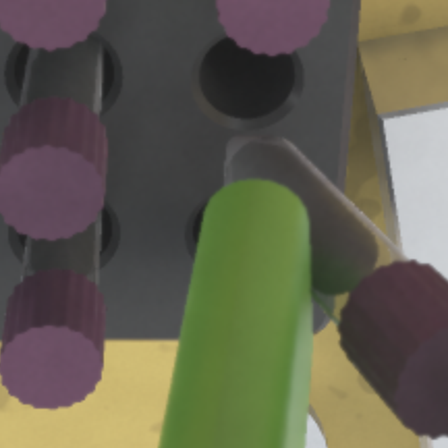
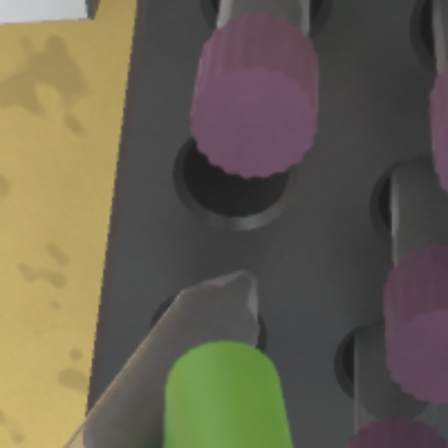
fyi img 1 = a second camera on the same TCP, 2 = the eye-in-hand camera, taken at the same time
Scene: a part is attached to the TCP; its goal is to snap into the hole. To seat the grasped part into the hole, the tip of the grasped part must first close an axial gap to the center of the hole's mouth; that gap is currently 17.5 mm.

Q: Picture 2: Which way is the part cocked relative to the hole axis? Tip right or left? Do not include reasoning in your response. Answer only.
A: right

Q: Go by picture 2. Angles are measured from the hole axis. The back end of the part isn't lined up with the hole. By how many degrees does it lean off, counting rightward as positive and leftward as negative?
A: -19°

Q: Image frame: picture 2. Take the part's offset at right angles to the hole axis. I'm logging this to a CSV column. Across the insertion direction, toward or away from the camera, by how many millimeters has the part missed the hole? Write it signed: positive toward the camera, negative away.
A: -1.0

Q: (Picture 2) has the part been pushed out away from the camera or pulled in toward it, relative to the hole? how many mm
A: pushed out away from the camera, 1.0 mm

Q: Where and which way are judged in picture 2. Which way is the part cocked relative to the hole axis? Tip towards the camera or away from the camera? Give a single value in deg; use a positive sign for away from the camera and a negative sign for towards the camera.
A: -3

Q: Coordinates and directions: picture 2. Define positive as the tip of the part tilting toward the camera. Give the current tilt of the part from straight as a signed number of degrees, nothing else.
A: 3

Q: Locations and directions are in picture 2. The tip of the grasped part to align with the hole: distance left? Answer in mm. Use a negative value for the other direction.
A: 2.1
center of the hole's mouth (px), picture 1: x=247, y=80
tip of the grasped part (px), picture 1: x=236, y=145
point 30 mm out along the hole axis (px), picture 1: x=264, y=214
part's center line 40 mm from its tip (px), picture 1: x=413, y=336
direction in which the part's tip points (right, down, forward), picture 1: [-0.45, -0.36, 0.82]
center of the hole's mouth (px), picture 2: x=235, y=176
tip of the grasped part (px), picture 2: x=245, y=279
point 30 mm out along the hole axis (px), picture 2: x=215, y=345
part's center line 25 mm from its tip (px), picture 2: x=134, y=436
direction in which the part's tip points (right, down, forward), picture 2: [0.45, -0.51, 0.73]
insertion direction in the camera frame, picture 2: [0.14, -0.53, 0.84]
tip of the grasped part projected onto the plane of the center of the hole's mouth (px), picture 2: x=254, y=187
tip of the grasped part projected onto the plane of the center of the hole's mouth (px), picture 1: x=229, y=72
